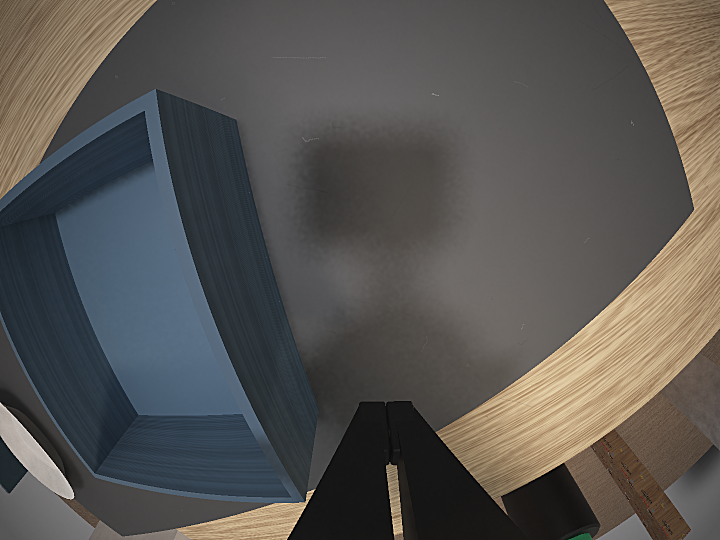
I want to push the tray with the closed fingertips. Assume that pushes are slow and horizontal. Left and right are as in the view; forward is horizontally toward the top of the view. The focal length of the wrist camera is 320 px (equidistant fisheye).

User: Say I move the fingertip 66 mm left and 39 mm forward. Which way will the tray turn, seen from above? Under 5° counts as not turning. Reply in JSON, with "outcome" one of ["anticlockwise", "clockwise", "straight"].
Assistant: {"outcome": "anticlockwise"}
